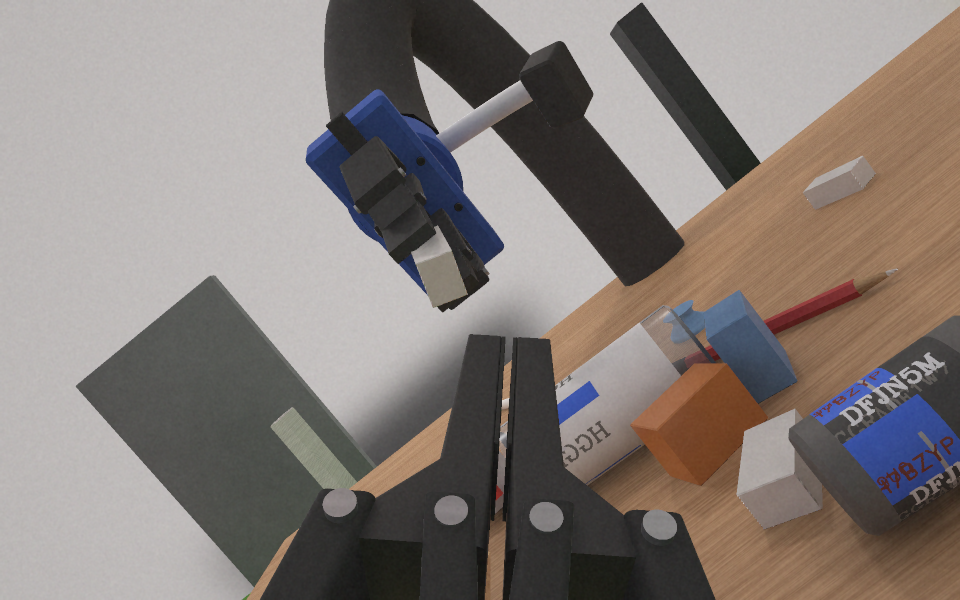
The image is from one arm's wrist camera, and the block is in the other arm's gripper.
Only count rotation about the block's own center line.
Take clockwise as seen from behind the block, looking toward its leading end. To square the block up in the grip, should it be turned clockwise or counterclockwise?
clockwise
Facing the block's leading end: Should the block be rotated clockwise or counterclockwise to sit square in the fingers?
counterclockwise
